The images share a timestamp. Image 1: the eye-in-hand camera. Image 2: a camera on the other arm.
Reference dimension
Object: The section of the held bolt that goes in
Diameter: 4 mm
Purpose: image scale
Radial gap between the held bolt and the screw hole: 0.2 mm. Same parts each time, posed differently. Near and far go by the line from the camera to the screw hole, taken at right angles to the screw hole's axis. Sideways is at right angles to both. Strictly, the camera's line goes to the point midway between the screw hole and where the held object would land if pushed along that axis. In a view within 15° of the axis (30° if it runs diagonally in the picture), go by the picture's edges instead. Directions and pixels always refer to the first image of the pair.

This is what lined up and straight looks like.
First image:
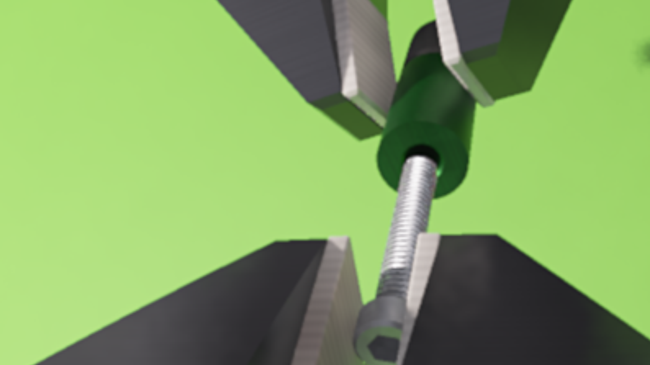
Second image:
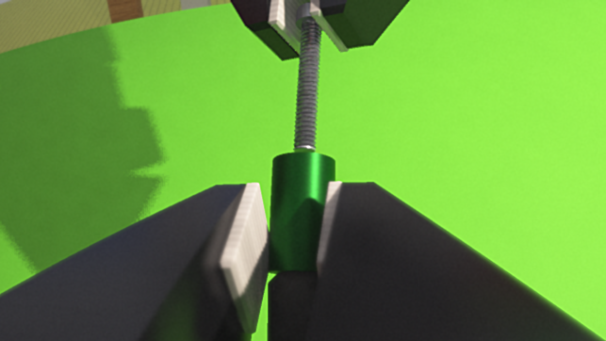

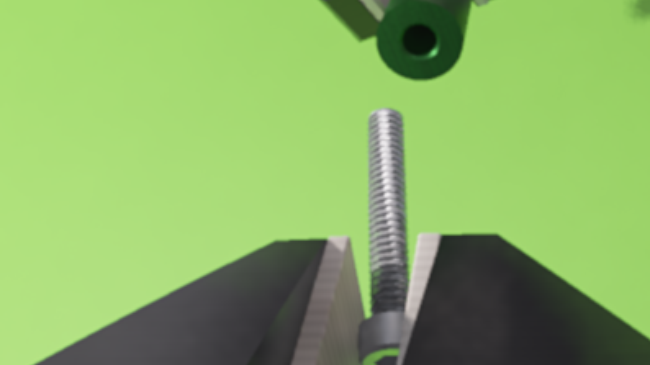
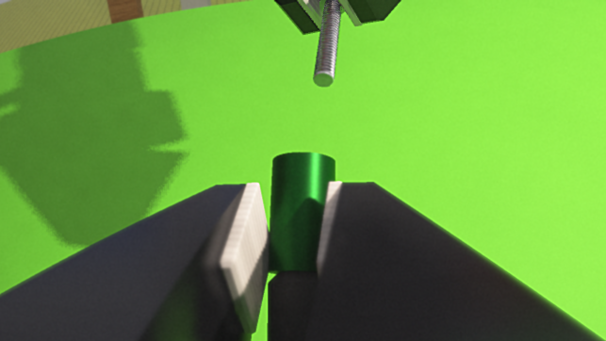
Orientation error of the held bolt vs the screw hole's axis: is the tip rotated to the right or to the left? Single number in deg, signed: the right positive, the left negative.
-13.3

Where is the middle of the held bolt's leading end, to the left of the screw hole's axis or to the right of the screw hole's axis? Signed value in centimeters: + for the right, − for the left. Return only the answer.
-0.1

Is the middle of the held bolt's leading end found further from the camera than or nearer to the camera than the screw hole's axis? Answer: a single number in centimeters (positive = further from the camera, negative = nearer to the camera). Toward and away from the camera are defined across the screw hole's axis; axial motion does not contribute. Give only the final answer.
0.3
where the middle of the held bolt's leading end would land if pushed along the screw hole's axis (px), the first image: (405, 59)

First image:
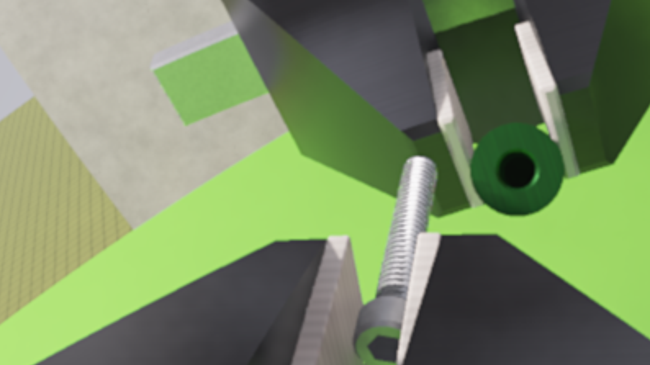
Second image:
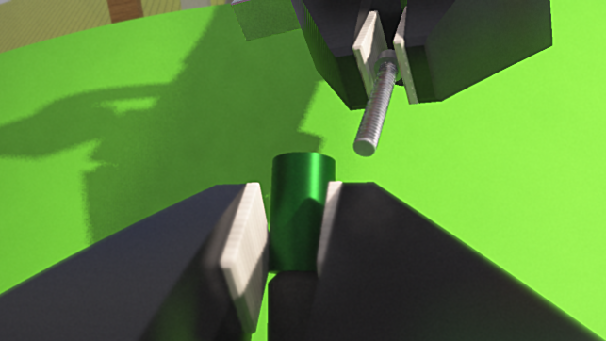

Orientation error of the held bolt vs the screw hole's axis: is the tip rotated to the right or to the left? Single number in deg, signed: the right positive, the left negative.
0.0

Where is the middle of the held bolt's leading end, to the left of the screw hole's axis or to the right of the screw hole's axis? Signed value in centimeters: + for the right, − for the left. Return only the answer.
-1.1
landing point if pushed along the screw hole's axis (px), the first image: (421, 170)

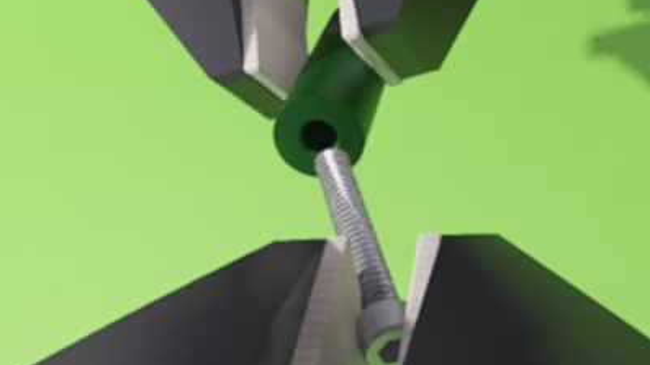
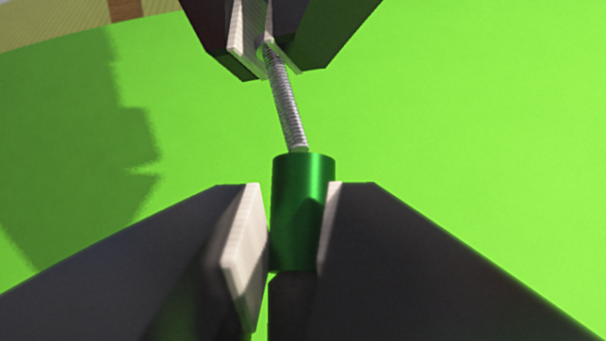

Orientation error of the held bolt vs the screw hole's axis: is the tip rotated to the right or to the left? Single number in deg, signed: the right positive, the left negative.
-21.8

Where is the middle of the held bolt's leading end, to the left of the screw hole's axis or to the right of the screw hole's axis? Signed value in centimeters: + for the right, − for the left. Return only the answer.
0.2

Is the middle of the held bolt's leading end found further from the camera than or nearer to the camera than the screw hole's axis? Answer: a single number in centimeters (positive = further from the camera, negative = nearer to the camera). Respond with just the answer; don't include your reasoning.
0.1
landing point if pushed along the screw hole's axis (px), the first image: (335, 150)

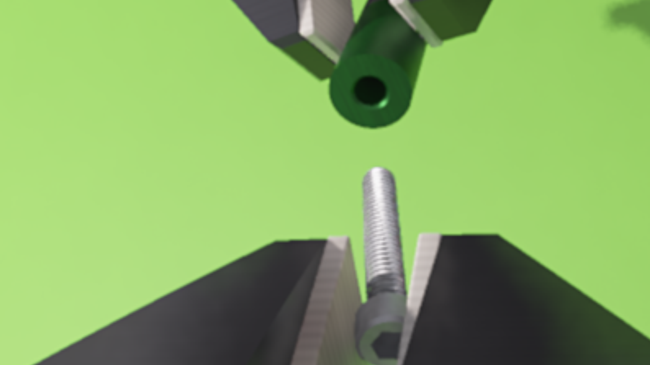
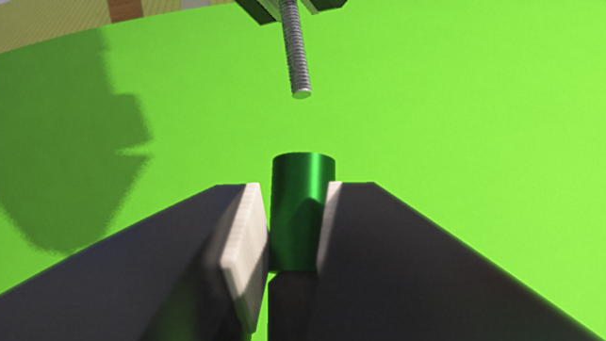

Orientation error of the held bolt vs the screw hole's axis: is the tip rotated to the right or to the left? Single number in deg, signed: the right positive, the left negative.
-8.8

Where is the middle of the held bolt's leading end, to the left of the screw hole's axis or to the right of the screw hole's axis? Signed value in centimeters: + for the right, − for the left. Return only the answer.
0.4

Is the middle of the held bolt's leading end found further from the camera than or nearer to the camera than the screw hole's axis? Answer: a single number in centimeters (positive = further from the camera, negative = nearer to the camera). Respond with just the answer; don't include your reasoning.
0.3
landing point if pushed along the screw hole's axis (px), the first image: (396, 118)

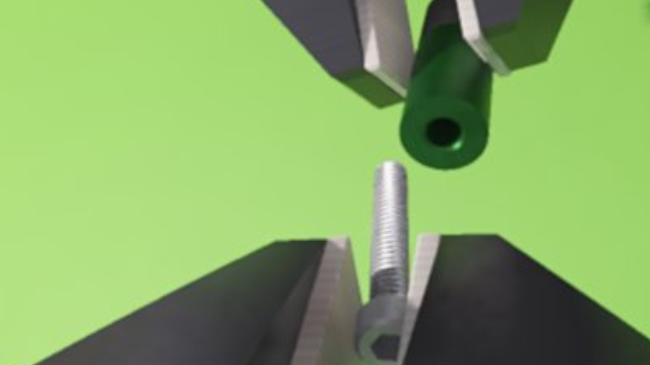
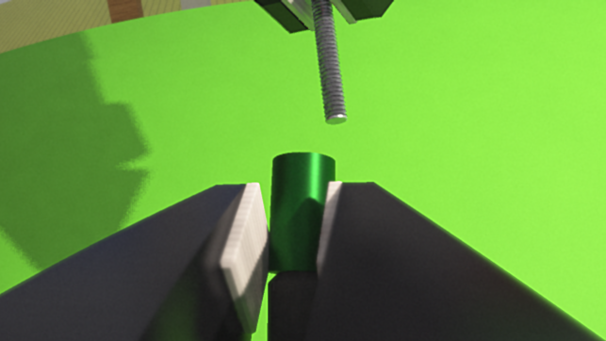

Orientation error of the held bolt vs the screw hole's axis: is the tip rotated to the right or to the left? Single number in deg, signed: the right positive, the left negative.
-5.8

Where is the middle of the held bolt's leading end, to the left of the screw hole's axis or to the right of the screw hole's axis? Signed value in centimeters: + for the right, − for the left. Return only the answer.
-0.5

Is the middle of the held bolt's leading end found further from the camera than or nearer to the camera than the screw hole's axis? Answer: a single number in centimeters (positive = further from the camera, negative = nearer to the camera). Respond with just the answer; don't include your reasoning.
0.2
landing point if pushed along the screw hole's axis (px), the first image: (398, 140)
